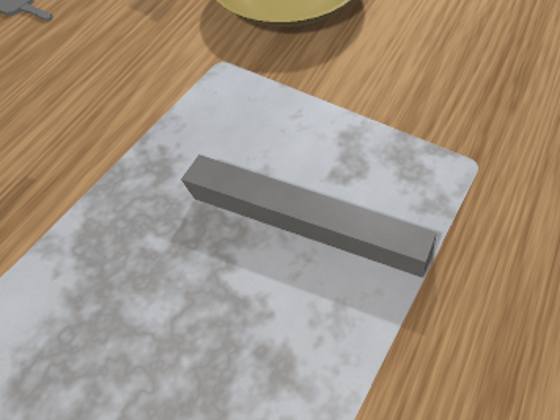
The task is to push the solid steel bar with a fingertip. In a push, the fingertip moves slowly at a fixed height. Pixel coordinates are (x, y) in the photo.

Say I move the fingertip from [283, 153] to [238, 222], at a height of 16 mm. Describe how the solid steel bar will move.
It slides, and turns counterclockwise by about 25° (seen from above).
